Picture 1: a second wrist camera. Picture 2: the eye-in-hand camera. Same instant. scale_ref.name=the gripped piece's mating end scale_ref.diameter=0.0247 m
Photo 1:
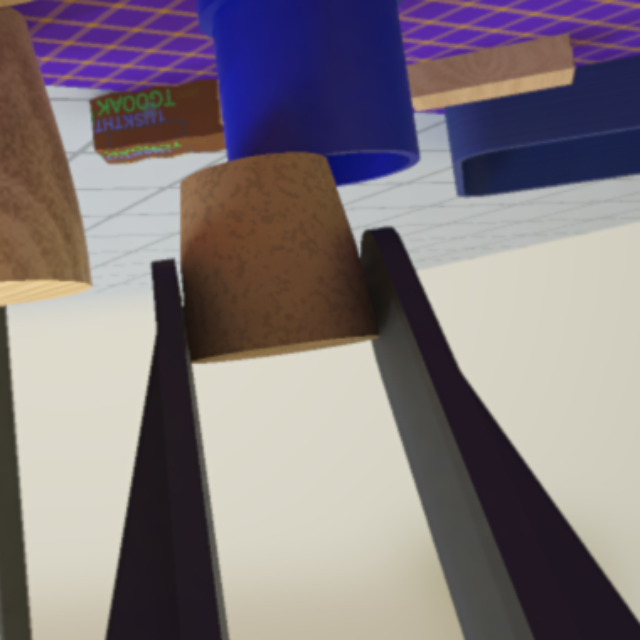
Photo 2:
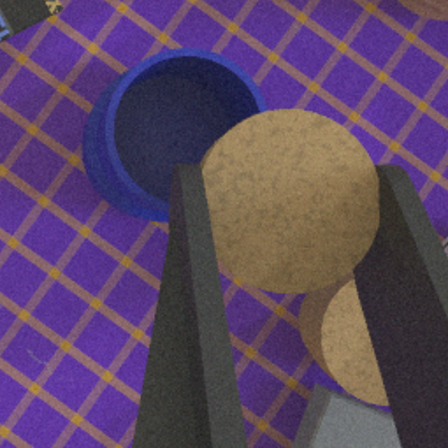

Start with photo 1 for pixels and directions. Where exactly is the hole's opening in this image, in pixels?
(323, 173)
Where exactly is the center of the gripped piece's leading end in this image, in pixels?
(252, 173)
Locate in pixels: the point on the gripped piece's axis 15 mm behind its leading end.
(270, 276)
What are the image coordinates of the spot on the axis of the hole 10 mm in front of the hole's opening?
(332, 237)
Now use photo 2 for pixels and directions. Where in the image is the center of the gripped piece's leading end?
(255, 197)
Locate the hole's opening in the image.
(188, 130)
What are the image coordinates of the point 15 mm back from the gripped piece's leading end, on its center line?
(274, 199)
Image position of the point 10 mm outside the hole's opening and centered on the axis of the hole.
(198, 125)
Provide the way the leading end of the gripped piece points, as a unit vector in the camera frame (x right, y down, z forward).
[-0.01, 0.04, 1.00]
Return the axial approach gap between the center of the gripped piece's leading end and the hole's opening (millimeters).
1.1
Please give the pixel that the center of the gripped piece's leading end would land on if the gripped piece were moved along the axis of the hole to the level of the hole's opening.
(254, 197)
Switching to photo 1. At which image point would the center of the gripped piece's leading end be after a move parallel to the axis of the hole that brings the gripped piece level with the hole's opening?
(251, 166)
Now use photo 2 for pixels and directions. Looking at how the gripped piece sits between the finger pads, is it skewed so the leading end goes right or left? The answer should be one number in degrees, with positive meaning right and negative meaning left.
0
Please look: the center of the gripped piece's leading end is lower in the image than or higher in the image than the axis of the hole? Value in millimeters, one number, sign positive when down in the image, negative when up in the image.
11.4
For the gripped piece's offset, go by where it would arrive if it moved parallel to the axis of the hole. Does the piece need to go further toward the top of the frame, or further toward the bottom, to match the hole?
Further toward the top
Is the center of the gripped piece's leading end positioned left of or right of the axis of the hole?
right
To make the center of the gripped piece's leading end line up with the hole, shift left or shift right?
left
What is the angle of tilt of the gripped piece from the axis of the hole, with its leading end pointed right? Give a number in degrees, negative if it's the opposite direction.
2
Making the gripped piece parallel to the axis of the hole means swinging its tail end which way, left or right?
right
